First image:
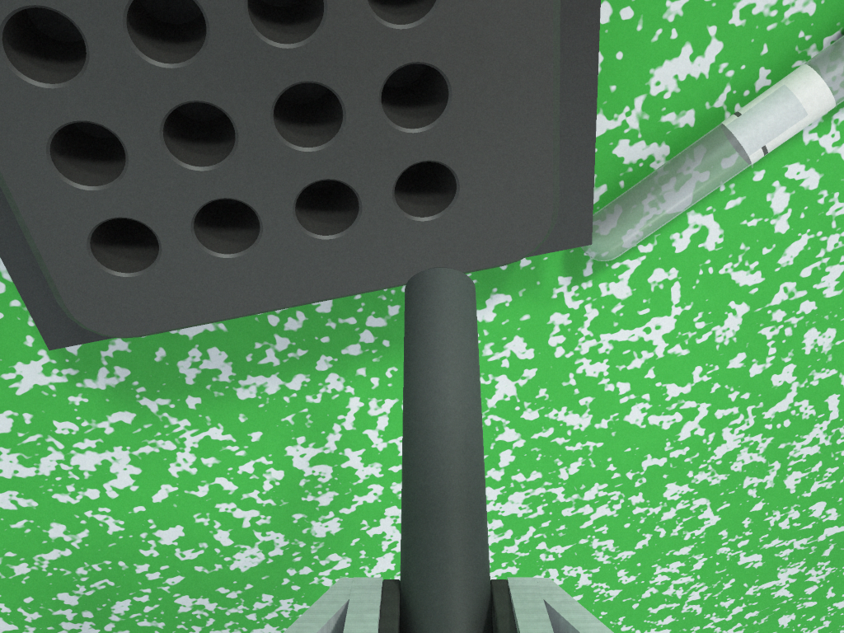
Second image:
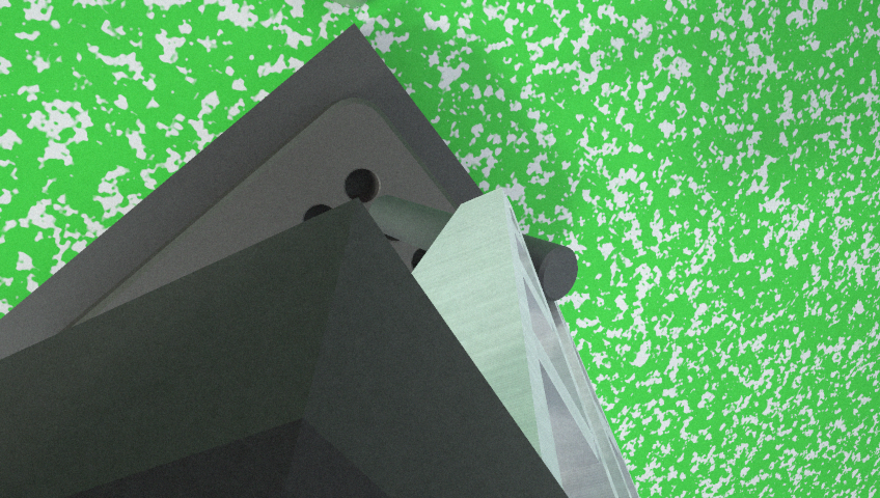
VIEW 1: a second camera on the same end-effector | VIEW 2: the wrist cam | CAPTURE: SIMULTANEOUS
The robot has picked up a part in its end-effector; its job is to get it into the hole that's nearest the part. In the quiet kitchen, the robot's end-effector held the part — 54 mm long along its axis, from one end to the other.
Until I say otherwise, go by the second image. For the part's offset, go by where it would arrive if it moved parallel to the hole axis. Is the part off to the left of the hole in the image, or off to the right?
It's off to the right.
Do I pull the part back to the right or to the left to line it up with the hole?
left
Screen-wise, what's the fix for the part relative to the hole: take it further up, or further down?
Take it further up on the screen.
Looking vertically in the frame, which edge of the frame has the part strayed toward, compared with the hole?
The bottom edge
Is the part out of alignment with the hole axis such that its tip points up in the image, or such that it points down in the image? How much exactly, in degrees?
up, 1°
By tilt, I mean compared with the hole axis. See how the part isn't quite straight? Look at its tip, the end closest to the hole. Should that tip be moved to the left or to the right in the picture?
Right
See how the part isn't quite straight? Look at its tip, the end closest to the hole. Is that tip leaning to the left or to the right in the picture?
Left
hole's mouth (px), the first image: [426, 191]
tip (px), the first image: [440, 287]
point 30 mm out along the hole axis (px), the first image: [473, 316]
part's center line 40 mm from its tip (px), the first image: [445, 616]
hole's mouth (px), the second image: [362, 186]
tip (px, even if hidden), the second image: [384, 213]
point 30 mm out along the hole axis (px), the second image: [385, 203]
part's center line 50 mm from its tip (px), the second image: [540, 267]
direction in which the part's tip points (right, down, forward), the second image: [-0.58, -0.22, 0.78]
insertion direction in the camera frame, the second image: [-0.31, -0.24, 0.92]
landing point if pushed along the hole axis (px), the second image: [365, 197]
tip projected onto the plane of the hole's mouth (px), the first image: [405, 187]
